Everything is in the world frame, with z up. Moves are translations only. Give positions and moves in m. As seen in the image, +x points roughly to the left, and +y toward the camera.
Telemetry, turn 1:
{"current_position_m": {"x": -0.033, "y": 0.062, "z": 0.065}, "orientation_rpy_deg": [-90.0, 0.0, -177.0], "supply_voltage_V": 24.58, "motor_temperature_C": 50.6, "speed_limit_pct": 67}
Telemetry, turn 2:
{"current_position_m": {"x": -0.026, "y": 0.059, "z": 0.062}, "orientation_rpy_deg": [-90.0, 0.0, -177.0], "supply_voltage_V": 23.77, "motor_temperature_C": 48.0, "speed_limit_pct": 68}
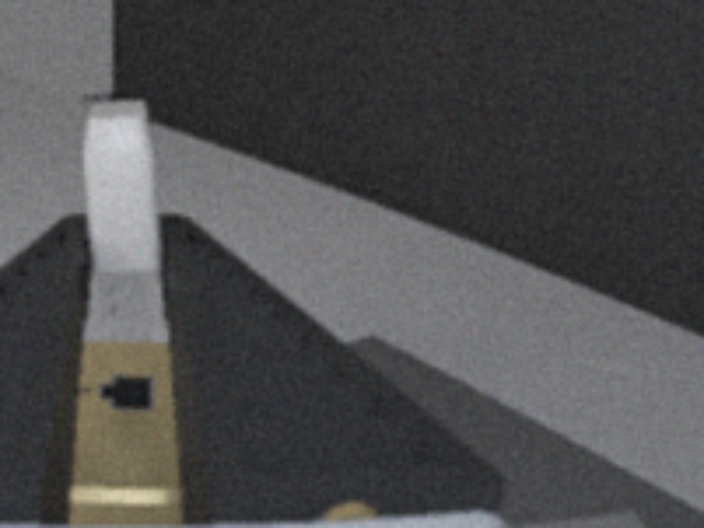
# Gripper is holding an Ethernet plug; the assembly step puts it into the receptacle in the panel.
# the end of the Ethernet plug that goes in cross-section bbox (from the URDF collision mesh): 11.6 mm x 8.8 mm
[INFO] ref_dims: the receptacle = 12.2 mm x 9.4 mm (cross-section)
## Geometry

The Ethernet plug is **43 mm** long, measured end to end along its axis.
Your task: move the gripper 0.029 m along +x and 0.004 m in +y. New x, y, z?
{"x": 0.003, "y": 0.063, "z": 0.062}

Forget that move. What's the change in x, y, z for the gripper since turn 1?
{"x": 0.007, "y": -0.003, "z": -0.003}

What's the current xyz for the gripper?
{"x": -0.026, "y": 0.059, "z": 0.062}
